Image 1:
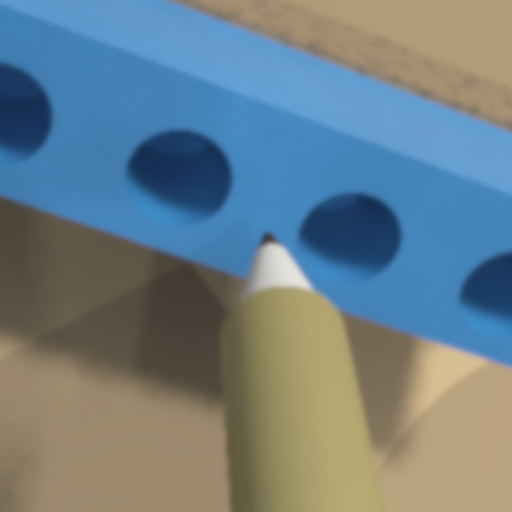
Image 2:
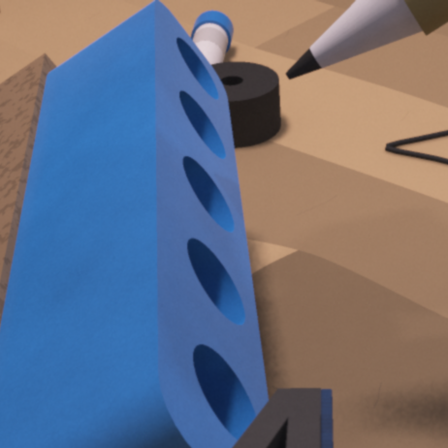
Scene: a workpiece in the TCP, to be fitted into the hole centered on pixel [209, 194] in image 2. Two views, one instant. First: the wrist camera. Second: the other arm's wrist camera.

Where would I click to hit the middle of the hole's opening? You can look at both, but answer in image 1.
(178, 179)
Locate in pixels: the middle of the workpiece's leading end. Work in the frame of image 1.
(268, 236)
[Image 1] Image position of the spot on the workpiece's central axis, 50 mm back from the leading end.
(293, 418)
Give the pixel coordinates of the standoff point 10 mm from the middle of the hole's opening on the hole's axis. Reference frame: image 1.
(179, 203)
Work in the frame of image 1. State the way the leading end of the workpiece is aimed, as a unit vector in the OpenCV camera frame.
[-0.03, -0.50, 0.87]
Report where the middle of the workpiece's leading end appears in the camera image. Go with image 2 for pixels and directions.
(287, 76)
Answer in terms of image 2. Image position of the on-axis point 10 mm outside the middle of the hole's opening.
(245, 171)
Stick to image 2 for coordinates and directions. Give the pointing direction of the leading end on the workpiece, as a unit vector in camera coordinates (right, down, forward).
[-0.84, 0.50, 0.21]
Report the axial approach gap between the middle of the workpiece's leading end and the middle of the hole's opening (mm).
28.4 mm
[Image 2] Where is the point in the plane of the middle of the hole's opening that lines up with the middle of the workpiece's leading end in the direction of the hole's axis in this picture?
(185, 142)
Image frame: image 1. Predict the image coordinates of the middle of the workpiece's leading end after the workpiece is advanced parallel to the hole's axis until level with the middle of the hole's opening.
(257, 163)
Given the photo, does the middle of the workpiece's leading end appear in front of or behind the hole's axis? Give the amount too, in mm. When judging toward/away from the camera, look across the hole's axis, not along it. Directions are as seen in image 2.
behind, 7.8 mm
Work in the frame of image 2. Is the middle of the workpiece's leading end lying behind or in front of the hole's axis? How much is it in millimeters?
behind, 7.8 mm
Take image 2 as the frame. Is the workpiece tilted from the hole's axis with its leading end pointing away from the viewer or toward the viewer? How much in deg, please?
0.0°
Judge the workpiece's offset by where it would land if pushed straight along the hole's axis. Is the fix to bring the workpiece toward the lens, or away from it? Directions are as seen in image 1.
Away from the lens, 2.1 mm.
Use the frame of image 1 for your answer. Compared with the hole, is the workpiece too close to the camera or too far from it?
Too close
